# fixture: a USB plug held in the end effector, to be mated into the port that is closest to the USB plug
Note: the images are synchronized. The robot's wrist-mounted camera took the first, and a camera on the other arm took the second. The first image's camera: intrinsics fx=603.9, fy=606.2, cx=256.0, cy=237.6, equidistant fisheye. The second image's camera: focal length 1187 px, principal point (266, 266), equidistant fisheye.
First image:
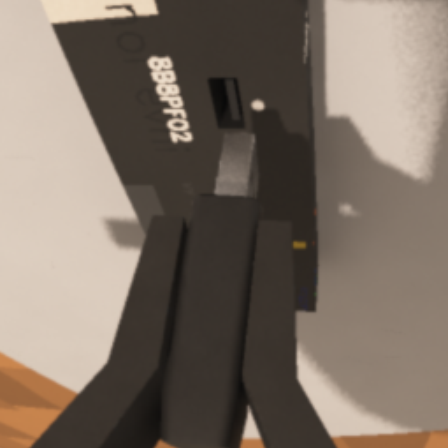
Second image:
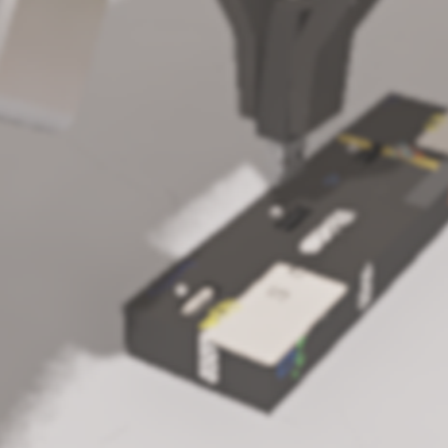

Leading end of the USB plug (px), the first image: (242, 154)
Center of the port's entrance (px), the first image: (227, 104)
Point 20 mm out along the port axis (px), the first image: (210, 201)
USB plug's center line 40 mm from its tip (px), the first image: (207, 413)
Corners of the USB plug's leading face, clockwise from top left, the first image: (224, 131), (254, 132), (259, 174), (232, 173)
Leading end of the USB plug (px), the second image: (283, 176)
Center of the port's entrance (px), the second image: (294, 218)
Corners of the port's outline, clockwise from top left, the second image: (272, 226), (298, 204), (315, 210), (290, 232)
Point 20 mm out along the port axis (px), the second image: (296, 147)
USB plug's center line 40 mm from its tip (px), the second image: (301, 21)
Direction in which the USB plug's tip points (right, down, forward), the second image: [-0.10, 0.87, 0.48]
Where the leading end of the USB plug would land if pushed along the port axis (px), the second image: (281, 213)
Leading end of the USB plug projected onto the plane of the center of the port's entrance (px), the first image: (249, 105)
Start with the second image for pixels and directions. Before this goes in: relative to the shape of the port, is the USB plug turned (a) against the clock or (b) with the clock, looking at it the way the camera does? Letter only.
b
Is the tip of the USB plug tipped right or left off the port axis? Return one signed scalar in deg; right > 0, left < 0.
-5
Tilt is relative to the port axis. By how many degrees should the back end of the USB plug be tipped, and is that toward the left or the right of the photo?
5°, toward the left.
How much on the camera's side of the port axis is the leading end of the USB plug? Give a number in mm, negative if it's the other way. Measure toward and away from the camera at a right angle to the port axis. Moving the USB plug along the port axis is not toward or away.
-2
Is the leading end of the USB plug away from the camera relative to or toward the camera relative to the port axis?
Away
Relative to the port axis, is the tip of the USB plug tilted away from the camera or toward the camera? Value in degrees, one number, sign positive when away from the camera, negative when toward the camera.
-5
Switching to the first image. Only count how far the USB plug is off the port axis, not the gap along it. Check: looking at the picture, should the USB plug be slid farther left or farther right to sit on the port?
Farther left
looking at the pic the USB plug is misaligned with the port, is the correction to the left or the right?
to the left
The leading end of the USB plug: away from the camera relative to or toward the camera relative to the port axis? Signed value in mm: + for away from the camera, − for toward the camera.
-1
